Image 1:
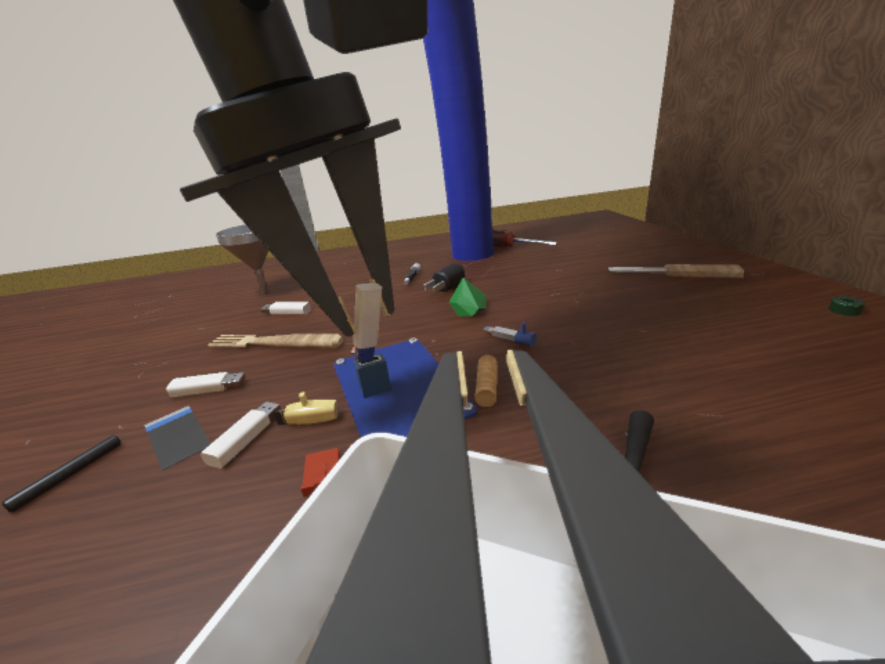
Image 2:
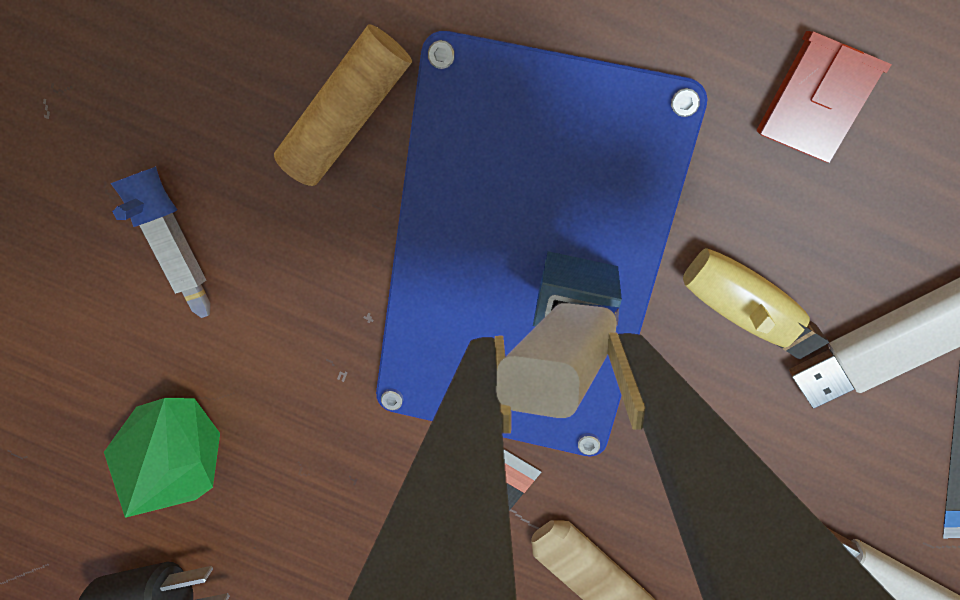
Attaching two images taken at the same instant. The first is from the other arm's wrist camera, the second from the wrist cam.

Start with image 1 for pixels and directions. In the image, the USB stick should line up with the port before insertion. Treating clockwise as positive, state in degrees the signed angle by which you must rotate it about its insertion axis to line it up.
+10°
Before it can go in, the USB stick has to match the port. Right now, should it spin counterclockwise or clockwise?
clockwise
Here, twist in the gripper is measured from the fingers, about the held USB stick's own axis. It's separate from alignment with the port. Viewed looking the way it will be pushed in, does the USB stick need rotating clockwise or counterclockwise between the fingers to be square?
counterclockwise
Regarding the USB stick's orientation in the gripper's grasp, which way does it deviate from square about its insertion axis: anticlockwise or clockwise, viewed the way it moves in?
Clockwise
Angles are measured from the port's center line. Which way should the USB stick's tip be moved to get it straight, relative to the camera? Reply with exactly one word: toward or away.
toward
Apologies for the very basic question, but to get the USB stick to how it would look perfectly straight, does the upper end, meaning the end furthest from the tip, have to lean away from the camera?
Yes
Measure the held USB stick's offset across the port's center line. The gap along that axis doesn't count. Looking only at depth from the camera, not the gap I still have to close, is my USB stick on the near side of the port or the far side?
It's on the near side.
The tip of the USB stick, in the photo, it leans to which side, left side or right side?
left
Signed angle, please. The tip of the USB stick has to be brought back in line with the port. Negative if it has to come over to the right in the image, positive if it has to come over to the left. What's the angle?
-13°
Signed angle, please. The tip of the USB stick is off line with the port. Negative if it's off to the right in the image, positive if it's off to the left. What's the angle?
13°
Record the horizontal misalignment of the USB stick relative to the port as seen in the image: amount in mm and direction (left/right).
3 mm left
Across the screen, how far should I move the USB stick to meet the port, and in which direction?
3 mm to the right
